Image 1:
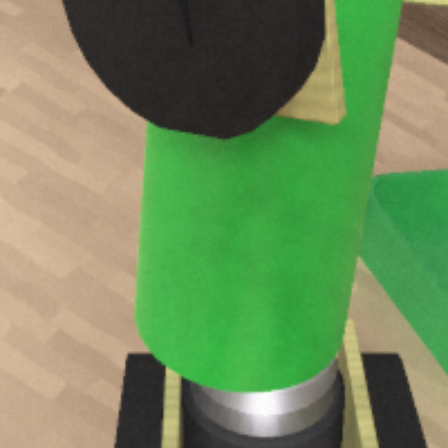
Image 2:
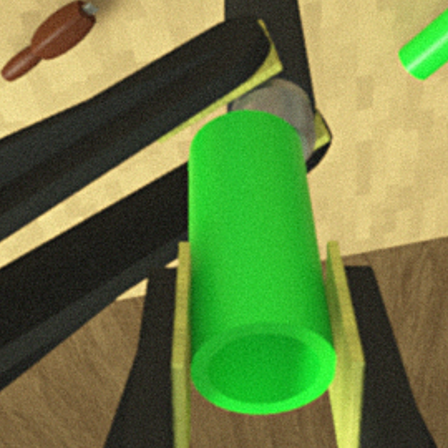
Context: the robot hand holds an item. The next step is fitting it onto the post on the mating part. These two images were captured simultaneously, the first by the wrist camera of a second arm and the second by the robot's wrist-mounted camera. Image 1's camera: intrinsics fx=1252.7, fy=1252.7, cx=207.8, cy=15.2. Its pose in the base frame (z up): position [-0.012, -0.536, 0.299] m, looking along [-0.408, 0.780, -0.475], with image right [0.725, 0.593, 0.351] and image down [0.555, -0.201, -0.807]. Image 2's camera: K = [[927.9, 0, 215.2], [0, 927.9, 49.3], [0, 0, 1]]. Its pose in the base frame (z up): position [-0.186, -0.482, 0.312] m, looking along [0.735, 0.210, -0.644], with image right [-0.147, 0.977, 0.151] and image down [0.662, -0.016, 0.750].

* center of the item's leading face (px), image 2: [245, 153]
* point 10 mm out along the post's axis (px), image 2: [278, 182]
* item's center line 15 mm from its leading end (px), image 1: [253, 198]
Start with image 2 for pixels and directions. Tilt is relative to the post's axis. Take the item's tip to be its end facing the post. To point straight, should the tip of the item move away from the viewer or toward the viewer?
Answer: away
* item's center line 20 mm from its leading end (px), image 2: [252, 230]
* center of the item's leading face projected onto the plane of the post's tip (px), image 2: [245, 149]
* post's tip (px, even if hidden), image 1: [265, 294]
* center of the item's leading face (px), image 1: [239, 316]
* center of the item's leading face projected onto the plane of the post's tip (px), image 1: [239, 325]
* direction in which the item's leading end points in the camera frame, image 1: [-0.08, 0.87, 0.48]
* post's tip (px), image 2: [275, 149]
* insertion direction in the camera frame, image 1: [0.00, 0.88, 0.47]
